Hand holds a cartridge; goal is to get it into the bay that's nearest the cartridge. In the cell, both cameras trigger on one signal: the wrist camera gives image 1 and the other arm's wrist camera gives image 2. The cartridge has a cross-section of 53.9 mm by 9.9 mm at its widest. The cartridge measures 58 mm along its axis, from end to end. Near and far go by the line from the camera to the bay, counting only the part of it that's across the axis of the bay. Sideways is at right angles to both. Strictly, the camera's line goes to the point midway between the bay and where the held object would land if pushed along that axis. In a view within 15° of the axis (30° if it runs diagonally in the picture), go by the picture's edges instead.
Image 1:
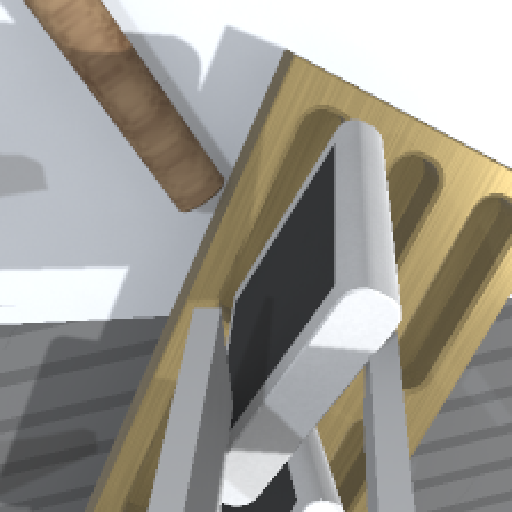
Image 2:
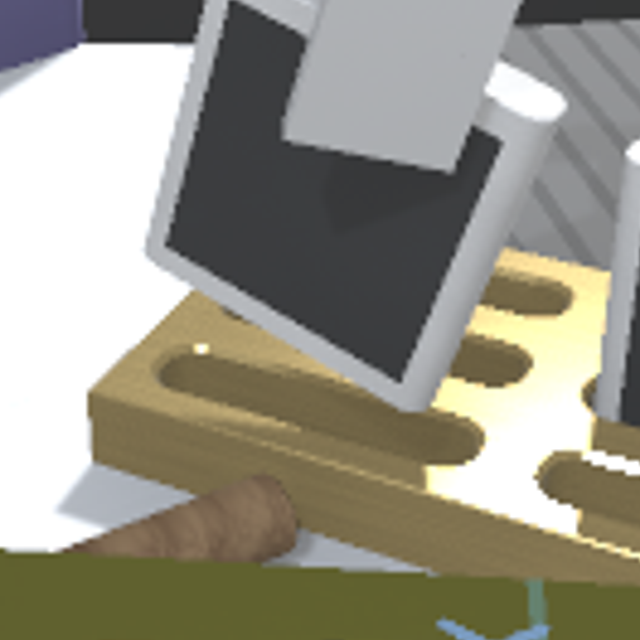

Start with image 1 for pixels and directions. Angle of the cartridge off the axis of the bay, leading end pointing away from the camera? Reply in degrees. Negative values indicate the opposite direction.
-8.3

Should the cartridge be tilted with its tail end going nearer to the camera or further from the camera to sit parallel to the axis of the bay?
nearer

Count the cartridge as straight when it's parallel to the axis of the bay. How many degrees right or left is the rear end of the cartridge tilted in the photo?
15.3° left.

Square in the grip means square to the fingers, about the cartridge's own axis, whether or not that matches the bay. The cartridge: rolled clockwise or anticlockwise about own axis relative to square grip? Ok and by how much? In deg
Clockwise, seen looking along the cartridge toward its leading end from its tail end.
30.6 degrees clockwise

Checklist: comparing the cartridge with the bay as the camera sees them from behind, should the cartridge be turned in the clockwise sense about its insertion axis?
No

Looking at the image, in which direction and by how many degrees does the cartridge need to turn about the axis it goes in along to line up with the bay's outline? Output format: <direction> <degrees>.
counterclockwise 2.3

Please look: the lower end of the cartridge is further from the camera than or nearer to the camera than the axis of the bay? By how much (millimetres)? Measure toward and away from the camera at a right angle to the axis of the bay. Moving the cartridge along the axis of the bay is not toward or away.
3 mm nearer

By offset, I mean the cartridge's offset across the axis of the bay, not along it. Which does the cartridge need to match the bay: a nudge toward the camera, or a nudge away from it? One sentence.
It needs a nudge away from the camera.
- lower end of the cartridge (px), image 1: (302, 226)
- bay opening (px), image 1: (283, 227)
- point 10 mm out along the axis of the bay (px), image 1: (289, 240)
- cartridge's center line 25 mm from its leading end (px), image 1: (298, 293)
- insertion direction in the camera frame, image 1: [-0.19, -0.47, 0.86]
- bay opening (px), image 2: (313, 401)
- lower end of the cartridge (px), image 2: (287, 320)
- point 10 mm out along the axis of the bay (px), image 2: (313, 350)
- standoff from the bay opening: 14 mm
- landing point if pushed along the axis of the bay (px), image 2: (286, 392)
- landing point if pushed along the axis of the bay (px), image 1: (293, 209)

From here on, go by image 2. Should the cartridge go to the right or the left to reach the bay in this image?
The right
